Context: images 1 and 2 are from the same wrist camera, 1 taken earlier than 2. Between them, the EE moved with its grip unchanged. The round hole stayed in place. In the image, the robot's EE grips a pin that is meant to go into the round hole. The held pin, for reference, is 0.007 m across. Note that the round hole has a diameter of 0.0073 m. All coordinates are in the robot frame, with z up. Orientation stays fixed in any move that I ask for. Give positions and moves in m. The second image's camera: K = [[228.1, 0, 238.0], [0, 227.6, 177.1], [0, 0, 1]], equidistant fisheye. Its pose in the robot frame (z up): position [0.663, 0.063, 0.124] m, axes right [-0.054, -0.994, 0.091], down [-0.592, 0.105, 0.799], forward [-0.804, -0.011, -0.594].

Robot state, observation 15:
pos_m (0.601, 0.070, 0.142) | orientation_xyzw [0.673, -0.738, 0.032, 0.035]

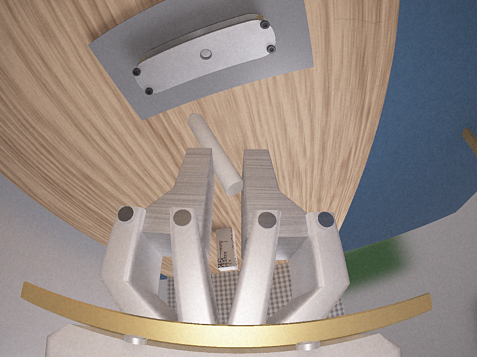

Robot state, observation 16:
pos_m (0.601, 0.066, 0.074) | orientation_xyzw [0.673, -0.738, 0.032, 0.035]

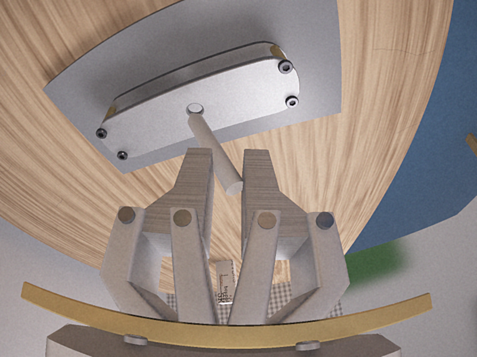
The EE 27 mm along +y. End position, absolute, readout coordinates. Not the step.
(0.601, 0.093, 0.074)
